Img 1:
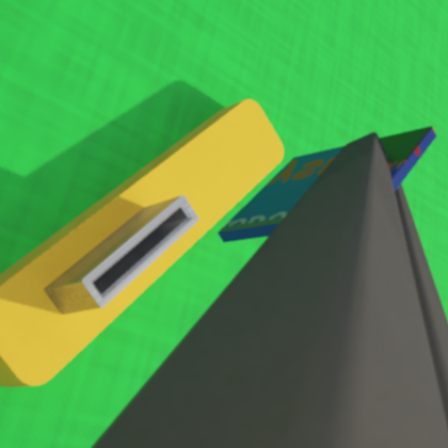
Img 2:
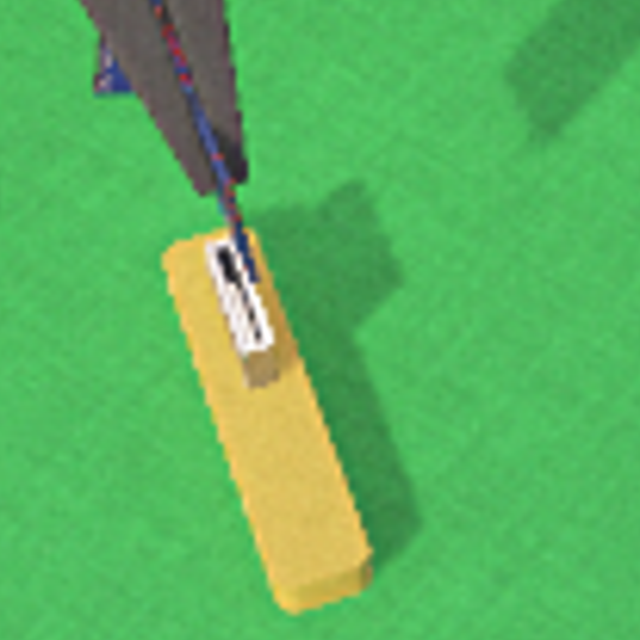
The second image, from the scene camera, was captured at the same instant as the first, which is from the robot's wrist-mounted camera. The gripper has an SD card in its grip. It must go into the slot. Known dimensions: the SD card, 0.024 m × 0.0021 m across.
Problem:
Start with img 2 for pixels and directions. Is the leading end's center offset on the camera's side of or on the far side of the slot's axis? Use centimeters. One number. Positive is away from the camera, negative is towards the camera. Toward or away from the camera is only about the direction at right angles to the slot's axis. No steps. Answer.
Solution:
-0.70
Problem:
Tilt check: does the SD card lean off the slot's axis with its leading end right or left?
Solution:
Right
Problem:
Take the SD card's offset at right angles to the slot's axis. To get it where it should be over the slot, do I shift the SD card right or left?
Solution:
left
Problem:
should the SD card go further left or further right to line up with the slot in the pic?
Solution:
further left
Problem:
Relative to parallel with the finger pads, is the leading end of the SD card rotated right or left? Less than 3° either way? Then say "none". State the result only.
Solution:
none
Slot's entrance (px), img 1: [145, 247]
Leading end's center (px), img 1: [260, 197]
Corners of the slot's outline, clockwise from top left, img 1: [94, 282], [182, 206], [189, 217], [103, 294]
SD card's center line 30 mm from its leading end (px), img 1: [395, 171]
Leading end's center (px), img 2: [237, 238]
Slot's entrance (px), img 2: [238, 293]
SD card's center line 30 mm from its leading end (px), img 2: [210, 144]
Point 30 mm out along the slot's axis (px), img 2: [222, 205]
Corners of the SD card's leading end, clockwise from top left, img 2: [214, 195], [224, 191], [260, 283], [249, 286]
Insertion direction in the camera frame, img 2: [-0.03, 0.60, 0.80]
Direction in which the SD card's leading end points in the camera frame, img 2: [0.04, 0.60, 0.80]
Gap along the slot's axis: 2.78 cm
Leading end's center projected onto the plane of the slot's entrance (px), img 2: [251, 320]
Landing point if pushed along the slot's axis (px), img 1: [167, 223]
